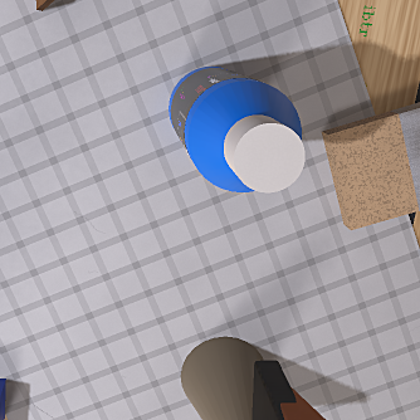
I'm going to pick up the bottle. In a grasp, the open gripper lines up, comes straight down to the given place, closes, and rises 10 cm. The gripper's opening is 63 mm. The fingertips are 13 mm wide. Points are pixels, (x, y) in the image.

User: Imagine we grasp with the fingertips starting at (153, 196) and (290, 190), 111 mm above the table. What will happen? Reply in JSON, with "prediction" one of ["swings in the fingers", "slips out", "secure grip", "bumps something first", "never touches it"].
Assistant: {"prediction": "slips out"}
